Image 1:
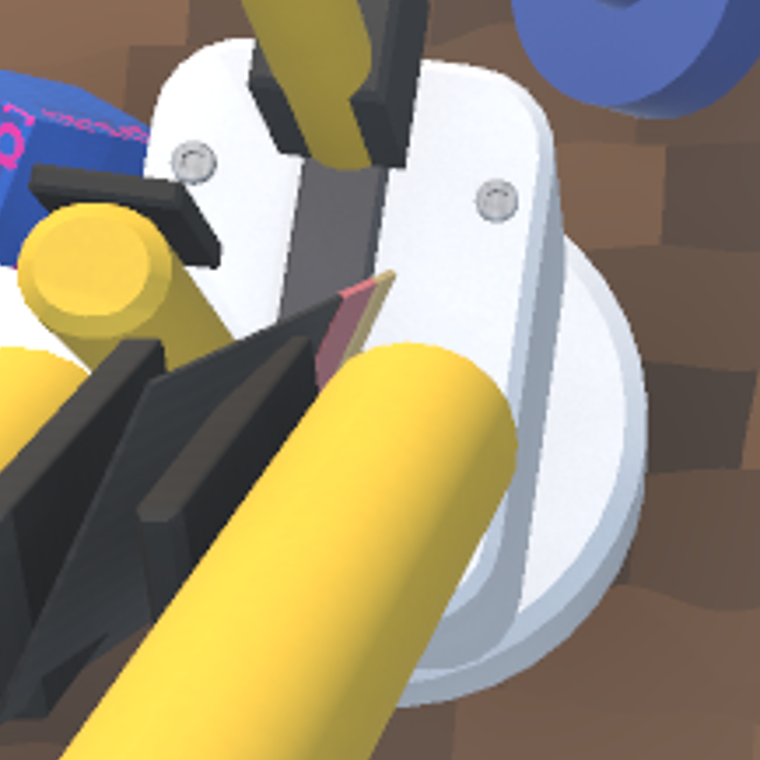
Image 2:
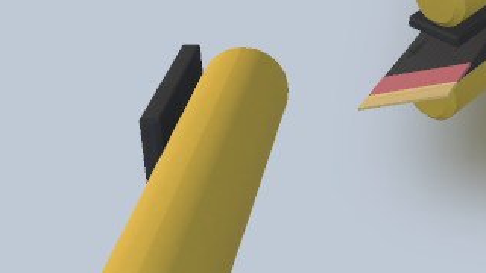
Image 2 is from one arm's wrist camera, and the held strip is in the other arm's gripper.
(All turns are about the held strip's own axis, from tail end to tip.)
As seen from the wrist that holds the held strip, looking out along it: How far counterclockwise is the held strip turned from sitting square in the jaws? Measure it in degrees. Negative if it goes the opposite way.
-27
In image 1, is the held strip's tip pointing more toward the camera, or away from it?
away
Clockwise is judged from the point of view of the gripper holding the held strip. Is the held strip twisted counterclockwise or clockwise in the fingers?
clockwise
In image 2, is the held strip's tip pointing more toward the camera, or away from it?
toward
